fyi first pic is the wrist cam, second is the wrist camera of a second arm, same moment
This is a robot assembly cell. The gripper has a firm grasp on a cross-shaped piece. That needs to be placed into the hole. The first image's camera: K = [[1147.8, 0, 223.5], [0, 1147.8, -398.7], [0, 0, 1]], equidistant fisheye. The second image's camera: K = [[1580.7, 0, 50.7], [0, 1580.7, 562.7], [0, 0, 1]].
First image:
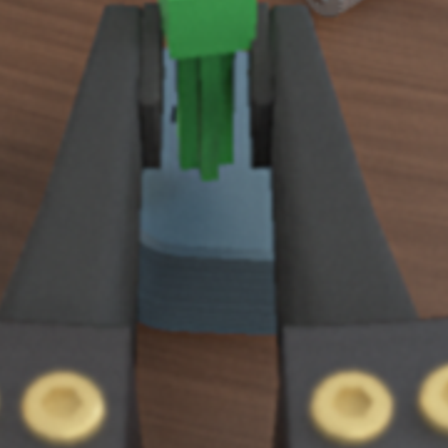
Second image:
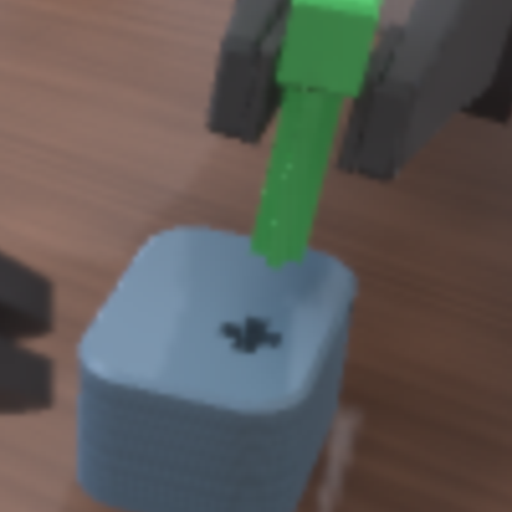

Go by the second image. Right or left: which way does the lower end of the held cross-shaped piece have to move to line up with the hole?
Left
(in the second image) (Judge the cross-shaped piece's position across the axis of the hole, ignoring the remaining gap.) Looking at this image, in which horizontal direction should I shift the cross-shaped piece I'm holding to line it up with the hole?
To the left.
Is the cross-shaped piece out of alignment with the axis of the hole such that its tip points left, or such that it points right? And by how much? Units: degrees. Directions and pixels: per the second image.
Left, 6°
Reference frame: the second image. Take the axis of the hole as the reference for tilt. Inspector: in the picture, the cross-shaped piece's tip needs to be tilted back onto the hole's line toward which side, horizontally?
Right
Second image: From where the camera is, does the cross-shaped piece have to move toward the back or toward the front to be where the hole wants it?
front
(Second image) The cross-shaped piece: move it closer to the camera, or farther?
Closer
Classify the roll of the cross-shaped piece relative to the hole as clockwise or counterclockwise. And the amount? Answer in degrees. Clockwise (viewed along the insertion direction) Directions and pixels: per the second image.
Counterclockwise, 10°
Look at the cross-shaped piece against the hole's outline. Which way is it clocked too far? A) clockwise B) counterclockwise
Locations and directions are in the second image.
B
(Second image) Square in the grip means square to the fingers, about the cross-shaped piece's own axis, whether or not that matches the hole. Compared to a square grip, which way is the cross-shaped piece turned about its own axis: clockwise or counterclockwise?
Counterclockwise
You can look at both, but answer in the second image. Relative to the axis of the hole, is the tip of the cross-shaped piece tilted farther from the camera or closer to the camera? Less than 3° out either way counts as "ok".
ok
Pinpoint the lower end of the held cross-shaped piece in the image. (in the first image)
(205, 161)
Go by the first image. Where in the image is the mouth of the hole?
(199, 116)
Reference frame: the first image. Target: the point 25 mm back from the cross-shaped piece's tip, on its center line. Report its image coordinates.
(205, 35)
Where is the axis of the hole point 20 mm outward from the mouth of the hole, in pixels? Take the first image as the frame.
(213, 22)
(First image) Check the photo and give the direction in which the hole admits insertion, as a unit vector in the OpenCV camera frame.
[-0.11, 0.91, 0.40]
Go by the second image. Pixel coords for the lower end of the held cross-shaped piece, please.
(276, 253)
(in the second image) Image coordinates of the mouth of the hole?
(250, 334)
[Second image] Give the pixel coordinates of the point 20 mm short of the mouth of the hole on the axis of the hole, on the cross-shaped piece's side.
(264, 198)
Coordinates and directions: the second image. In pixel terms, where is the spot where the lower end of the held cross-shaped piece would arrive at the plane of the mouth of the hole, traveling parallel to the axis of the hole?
(272, 285)
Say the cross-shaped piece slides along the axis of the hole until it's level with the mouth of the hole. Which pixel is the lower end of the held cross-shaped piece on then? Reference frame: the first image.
(201, 182)
